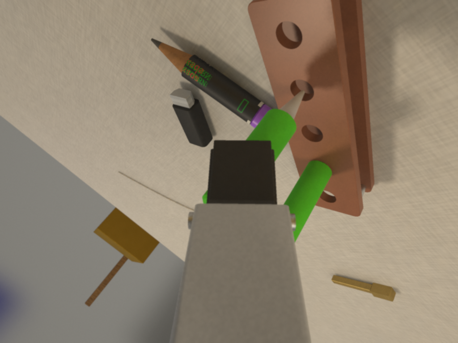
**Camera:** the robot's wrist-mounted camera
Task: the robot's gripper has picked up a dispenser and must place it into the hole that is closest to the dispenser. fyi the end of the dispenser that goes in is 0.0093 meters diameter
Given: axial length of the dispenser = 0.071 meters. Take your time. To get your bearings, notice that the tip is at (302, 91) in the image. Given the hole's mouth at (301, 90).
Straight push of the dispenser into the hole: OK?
Yes. It's lined up and straight, so push it straight in.

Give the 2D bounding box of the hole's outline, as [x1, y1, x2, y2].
[290, 79, 313, 101]

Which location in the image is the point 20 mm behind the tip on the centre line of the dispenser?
(282, 119)

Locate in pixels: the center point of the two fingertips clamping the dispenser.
(242, 167)

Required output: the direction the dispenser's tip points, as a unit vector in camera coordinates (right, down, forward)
[0.54, -0.72, 0.44]

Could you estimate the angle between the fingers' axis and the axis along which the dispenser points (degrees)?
31.0

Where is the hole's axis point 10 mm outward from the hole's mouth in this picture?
(292, 103)

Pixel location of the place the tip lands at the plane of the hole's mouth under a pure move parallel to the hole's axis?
(304, 90)

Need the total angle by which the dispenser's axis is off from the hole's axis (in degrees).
0.3
